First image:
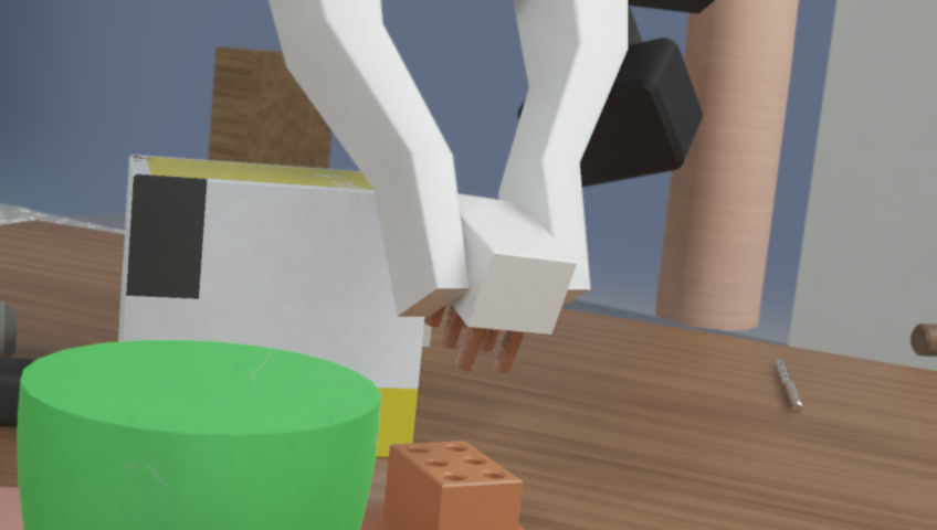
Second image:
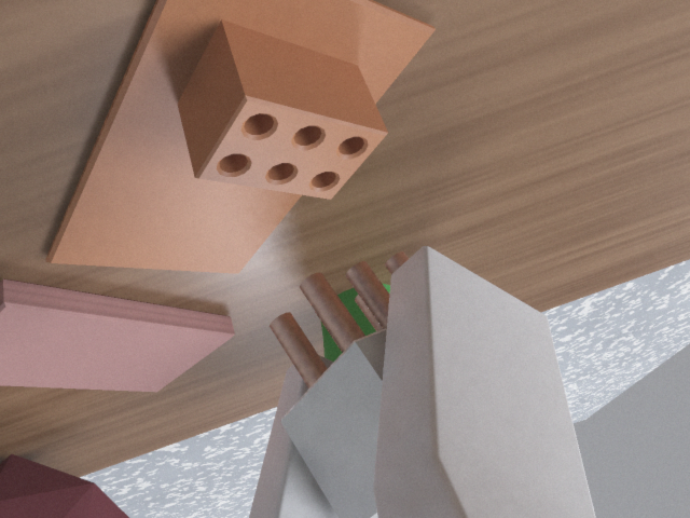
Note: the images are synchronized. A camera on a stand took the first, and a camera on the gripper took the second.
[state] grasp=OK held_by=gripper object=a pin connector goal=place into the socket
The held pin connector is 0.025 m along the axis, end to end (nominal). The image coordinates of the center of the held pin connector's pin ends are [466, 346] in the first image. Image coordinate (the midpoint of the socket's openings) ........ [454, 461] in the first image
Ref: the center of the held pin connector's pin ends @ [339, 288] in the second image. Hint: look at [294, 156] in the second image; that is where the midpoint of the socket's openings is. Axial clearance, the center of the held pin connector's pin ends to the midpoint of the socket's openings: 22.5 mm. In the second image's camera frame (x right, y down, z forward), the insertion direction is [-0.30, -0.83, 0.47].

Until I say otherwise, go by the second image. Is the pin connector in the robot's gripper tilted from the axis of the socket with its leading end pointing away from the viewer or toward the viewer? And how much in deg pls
Toward, 7°

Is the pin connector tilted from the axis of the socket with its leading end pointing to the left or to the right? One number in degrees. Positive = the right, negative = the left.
-15

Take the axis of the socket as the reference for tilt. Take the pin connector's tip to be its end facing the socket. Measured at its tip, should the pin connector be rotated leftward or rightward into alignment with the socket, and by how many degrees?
Rightward, 15°
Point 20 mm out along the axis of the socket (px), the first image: [465, 358]
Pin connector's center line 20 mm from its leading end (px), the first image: [498, 250]
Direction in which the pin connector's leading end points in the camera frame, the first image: [-0.30, 0.89, 0.36]
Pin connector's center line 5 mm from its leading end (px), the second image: [361, 318]
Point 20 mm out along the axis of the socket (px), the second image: [334, 271]
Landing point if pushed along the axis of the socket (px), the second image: [294, 157]
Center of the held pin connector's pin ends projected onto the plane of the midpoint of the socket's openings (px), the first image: [454, 461]

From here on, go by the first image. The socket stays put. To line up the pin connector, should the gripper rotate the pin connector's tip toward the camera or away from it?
Rotate the tip 12° toward the camera.

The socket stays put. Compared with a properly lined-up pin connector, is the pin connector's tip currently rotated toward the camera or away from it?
The tip is rotated 12° away from the camera.
